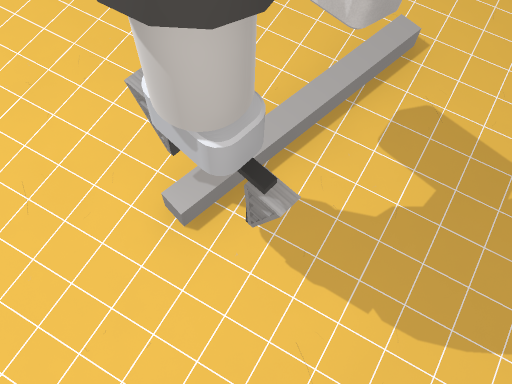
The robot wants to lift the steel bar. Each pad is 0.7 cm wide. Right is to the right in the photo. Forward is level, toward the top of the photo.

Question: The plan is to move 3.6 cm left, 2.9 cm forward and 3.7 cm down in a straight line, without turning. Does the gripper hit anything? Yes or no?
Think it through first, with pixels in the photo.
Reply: Path of the gripper's tip: (213, 184) to (165, 170)
Height above the table: 4.6 cm to 0.9 cm
After 5.0 cm, a finger hits the steel bar at (206, 194).
Answer: Yes
